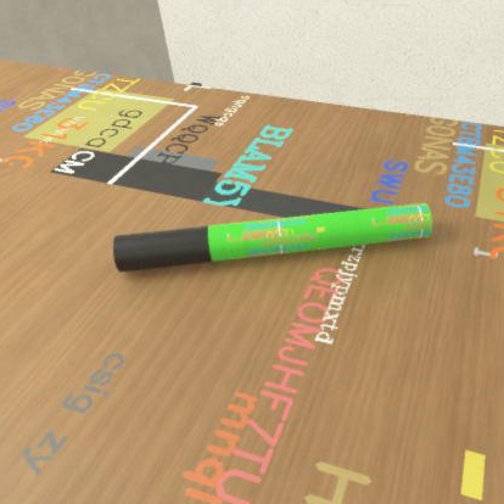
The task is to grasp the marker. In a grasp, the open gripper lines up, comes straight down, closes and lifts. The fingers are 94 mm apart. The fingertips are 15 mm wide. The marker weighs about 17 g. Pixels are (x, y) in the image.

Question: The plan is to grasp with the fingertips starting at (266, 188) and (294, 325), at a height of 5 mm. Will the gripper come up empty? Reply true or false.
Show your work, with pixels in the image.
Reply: Way in: clear.
The fingers overlap it by 11 mm from their tips.
Width at the pads: 16 mm
Once gripped, the pads press on it head-on.
Weight: about 17 g
Center of mass: (276, 236), 0 mm horizontally from the middle of where it's gripped
The pads can hold that.
Answer: false
